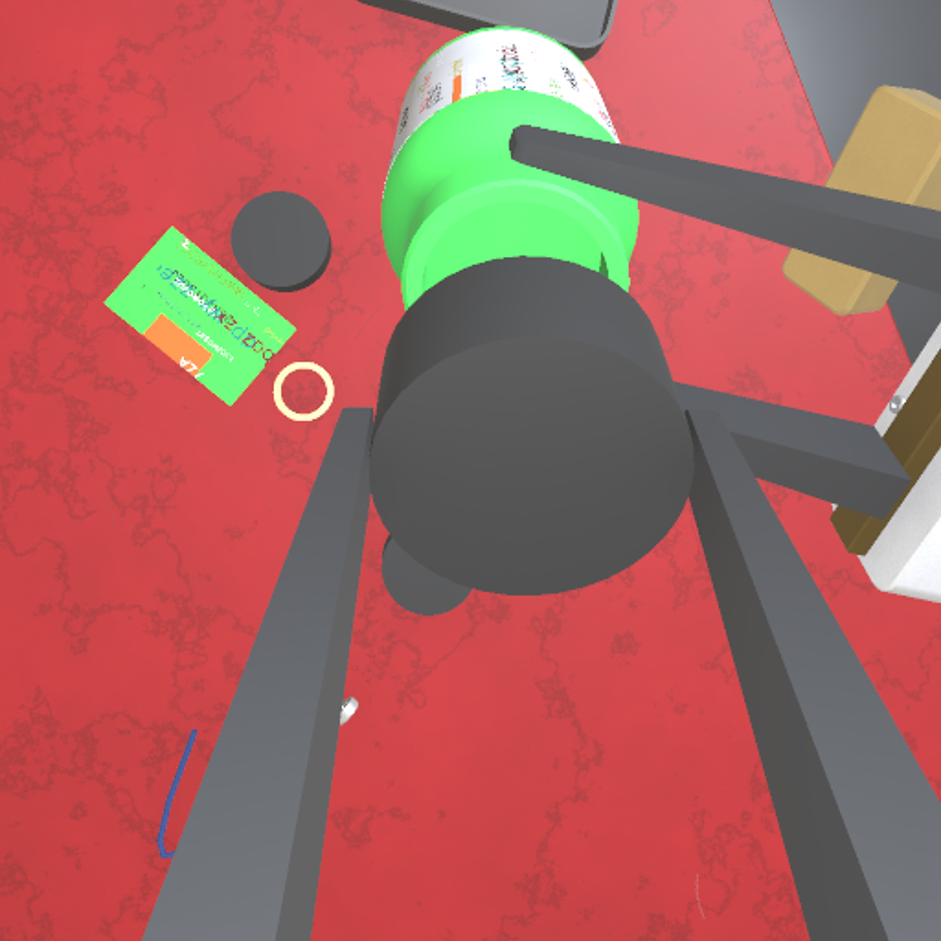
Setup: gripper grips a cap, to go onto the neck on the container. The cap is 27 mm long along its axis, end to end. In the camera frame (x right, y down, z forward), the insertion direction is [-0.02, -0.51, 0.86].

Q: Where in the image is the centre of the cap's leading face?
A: (523, 382)
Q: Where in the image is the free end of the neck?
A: (515, 289)
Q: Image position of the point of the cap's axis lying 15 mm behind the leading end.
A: (527, 432)
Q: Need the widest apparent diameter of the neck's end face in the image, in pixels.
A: 219
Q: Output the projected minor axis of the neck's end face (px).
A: 195
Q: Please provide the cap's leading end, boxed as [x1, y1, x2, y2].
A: [383, 255, 663, 492]
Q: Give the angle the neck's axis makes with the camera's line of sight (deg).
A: 27
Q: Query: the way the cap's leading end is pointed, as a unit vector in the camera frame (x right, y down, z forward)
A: [-0.02, -0.51, 0.86]
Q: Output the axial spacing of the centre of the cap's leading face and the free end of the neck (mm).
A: 29
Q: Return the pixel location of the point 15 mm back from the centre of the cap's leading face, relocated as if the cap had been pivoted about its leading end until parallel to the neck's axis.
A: (527, 432)
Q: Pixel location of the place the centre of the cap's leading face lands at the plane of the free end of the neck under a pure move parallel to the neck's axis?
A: (516, 305)
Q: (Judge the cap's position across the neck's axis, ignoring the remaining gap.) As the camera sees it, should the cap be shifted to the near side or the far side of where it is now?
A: the near side
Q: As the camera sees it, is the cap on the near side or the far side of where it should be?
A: the far side
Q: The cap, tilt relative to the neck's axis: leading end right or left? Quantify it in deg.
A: 0°
